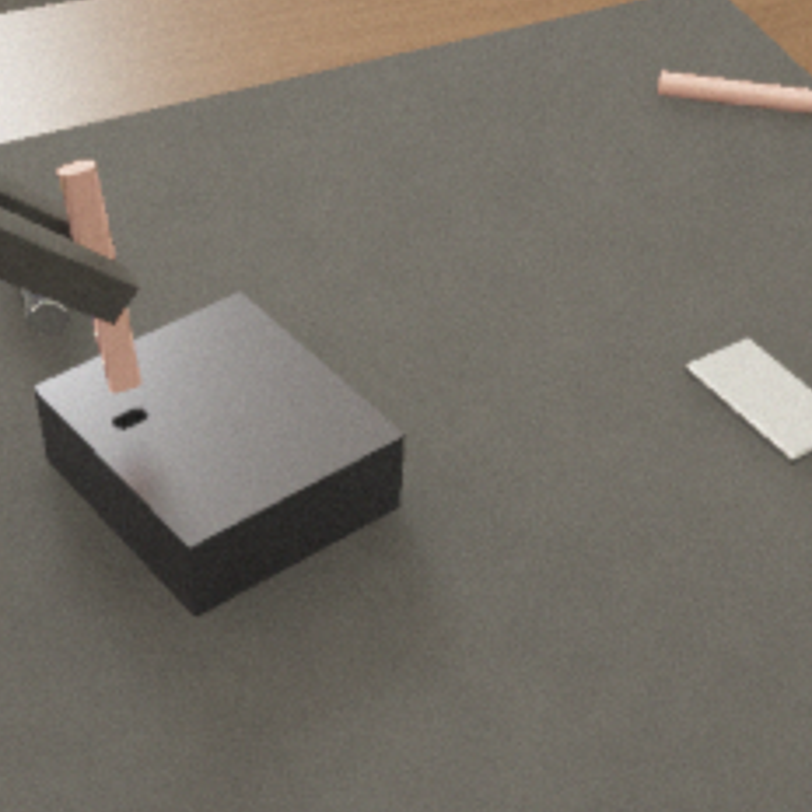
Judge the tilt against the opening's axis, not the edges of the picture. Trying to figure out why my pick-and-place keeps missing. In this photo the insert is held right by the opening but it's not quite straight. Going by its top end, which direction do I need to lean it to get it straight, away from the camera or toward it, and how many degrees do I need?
Toward the camera, 9°
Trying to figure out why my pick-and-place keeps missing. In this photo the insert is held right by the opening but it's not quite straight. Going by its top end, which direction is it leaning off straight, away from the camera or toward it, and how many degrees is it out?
Away from the camera, 9°
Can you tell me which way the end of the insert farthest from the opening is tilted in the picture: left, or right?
Left
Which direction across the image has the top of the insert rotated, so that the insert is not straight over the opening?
Left
